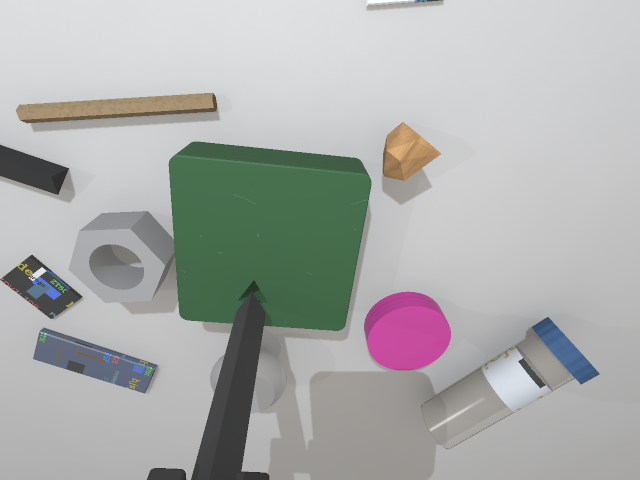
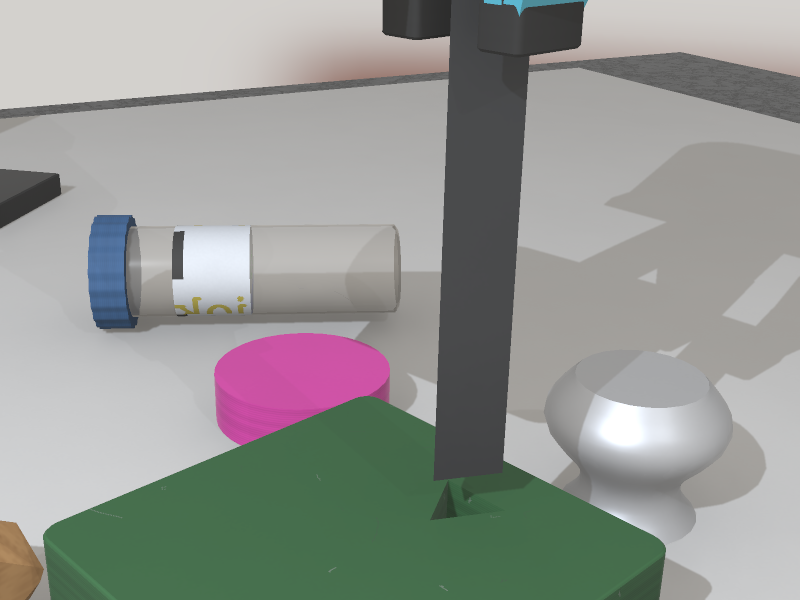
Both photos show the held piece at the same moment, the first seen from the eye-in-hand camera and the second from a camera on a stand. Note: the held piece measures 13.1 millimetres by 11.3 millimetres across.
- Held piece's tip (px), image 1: [251, 305]
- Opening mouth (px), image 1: [253, 294]
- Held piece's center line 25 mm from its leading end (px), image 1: [242, 345]
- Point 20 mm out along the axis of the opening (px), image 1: [247, 323]
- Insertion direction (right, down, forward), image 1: [-0.02, -0.45, 0.89]
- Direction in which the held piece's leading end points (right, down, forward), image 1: [-0.02, -0.45, 0.89]
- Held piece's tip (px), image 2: [462, 466]
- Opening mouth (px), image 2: [461, 503]
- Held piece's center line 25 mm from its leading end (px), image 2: [468, 342]
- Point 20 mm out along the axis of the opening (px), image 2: [465, 408]
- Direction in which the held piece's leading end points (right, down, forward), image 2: [-0.02, 0.93, 0.38]
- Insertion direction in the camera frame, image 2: [-0.02, 0.93, 0.38]
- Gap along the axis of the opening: 8 mm
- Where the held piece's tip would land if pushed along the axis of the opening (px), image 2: [460, 502]
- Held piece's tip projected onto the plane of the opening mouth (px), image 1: [253, 294]
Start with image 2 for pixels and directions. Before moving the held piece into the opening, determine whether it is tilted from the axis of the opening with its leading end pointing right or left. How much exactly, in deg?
0°
